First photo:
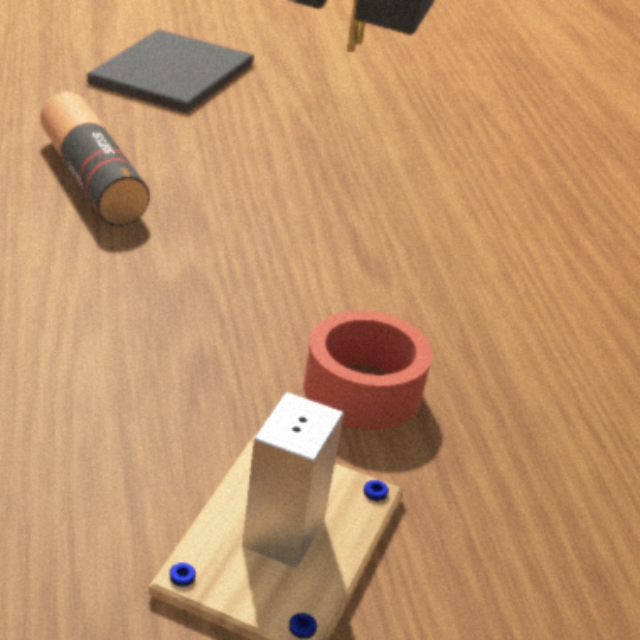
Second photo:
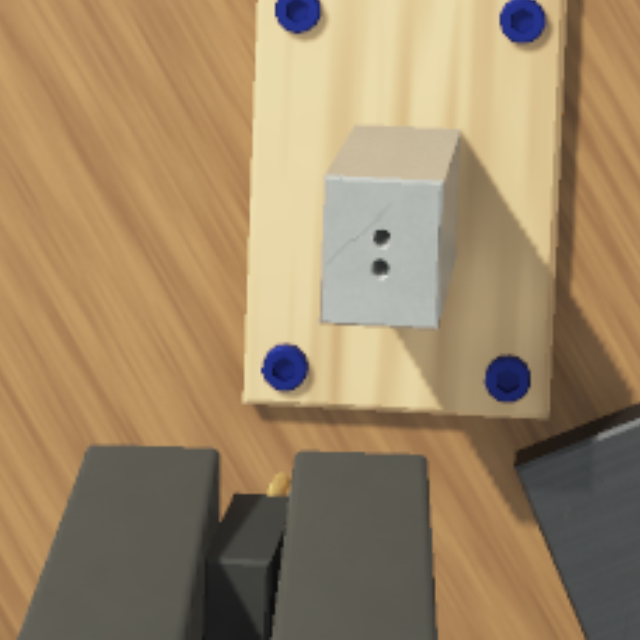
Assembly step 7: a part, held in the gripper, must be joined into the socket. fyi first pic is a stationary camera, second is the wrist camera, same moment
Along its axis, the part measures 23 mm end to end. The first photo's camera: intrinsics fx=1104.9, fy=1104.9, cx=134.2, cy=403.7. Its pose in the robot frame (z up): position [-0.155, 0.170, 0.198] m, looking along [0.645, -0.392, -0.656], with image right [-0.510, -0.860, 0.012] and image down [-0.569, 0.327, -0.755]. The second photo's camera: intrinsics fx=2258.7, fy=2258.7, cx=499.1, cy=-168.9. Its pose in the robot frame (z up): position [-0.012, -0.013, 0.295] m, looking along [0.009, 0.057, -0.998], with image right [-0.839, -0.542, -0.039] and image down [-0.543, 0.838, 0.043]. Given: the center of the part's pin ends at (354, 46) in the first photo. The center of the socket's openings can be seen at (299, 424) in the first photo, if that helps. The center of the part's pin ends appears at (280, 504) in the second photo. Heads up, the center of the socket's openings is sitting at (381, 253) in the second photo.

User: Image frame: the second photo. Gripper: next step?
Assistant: It's lined up and straight, so guide it straight in.
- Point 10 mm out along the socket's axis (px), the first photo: (305, 388)
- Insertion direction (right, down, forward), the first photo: [-0.01, 0.75, 0.66]
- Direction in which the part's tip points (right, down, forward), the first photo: [-0.01, 0.75, 0.66]
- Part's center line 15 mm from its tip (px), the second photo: (252, 576)
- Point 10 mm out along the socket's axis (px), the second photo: (372, 274)
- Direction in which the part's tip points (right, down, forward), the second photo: [0.04, -0.04, 1.00]
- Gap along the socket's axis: 83 mm
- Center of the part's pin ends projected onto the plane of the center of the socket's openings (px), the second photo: (379, 255)
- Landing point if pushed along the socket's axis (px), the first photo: (298, 424)
